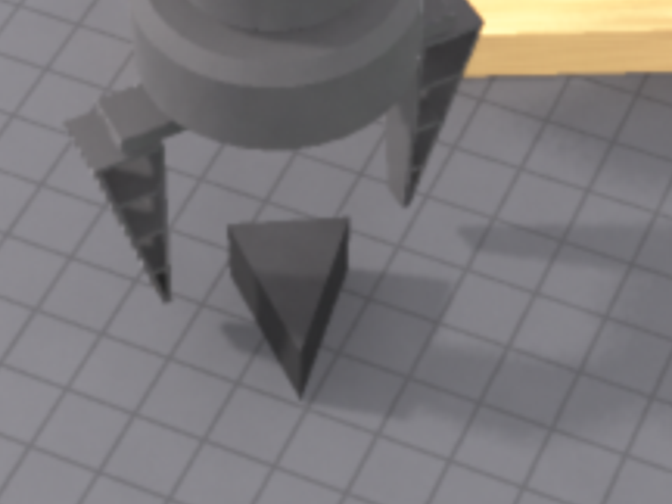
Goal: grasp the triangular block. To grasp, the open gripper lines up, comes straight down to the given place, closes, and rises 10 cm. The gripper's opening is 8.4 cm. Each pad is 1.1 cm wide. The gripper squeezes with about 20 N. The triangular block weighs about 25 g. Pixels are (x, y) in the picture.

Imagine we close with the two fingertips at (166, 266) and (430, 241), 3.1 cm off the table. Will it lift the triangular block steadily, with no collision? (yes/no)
no
